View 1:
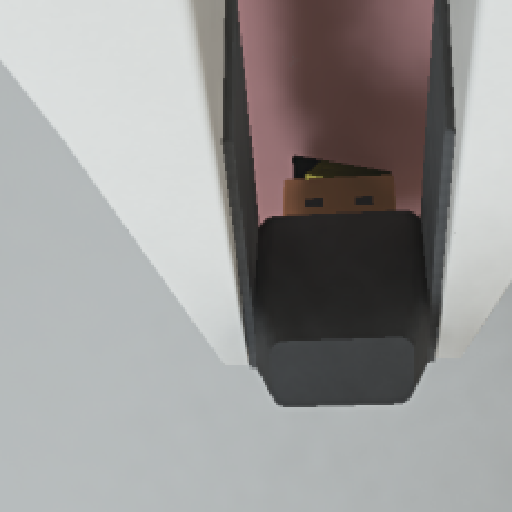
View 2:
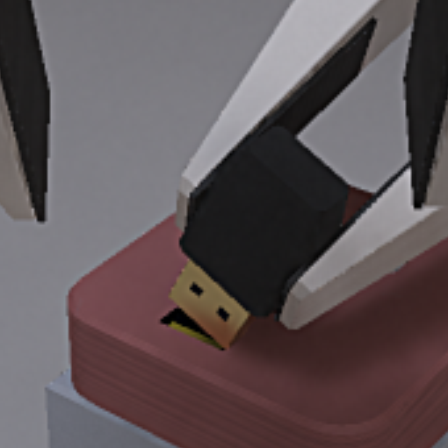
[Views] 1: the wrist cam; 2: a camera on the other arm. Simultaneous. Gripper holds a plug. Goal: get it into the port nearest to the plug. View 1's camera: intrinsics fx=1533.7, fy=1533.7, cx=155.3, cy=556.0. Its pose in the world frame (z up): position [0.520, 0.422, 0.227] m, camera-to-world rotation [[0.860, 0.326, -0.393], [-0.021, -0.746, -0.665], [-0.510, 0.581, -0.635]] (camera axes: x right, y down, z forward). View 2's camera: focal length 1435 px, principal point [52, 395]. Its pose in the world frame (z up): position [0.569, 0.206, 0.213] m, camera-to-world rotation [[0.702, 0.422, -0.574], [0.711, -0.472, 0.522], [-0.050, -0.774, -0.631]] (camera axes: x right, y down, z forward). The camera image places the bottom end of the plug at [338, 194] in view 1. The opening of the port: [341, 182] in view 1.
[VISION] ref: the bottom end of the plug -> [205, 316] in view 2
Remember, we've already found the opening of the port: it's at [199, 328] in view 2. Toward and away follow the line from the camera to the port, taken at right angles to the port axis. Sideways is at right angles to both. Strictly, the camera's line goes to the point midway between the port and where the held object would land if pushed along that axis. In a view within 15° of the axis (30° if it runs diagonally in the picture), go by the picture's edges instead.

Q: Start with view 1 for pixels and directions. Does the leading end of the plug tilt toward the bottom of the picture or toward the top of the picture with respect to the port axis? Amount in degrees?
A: up, 20°
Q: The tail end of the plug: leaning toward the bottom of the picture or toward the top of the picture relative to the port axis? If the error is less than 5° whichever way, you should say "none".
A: down
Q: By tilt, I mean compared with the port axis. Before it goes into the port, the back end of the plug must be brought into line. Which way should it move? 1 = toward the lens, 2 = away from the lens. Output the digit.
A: 2
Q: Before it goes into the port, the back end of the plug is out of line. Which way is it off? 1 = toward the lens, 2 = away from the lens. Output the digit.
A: 1
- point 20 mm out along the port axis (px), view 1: [257, 265]
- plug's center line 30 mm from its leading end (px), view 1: [341, 347]
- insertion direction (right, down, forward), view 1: [0.51, -0.58, 0.63]
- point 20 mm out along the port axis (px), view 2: [201, 214]
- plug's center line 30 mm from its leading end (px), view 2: [286, 188]
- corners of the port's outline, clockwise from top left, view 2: [157, 321], [176, 306], [242, 335], [223, 351]
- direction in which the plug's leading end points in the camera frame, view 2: [-0.27, 0.51, 0.82]
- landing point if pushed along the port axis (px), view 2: [205, 330]
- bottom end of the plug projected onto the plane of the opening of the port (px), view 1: [349, 184]
